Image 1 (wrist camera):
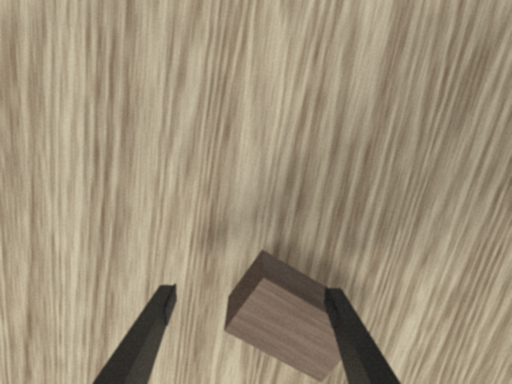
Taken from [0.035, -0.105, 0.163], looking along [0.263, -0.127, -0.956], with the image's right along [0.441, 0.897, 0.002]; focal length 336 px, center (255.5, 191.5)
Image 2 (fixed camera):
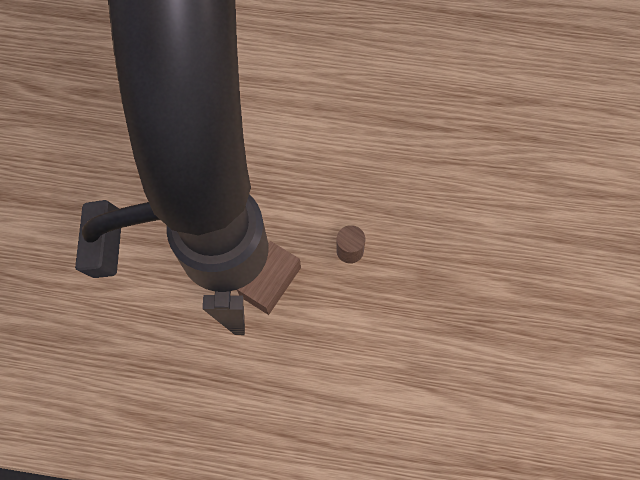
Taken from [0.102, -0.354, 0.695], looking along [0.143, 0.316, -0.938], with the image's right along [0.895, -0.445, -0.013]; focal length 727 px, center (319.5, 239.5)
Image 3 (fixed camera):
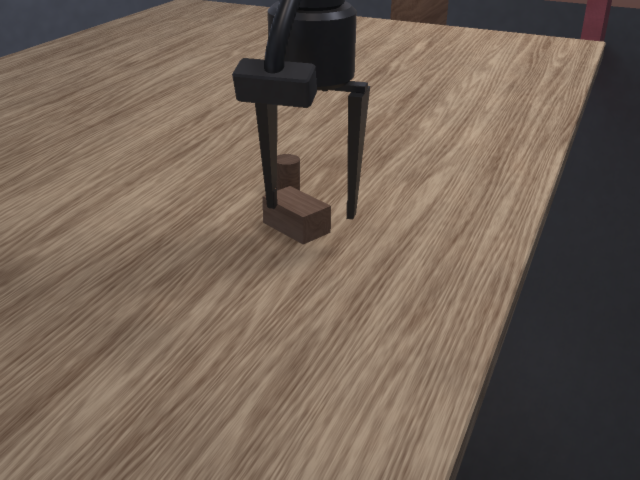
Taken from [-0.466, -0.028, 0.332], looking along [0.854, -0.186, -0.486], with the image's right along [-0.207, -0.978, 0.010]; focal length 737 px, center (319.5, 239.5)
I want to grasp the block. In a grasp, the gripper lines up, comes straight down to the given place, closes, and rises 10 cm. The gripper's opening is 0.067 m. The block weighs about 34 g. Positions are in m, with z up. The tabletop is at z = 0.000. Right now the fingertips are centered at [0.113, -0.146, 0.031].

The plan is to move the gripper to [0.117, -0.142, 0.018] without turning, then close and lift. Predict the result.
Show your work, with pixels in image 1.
Open fingertips: [193, 279] and [329, 281]
Their height above the table: 0.018 m
Way in: clear.
The fingers overlap it by 0.011 m from their tips.
They meet a corner or a slope.
That's too steep for friction to hold.
Answer: It slips out as the fingers close.
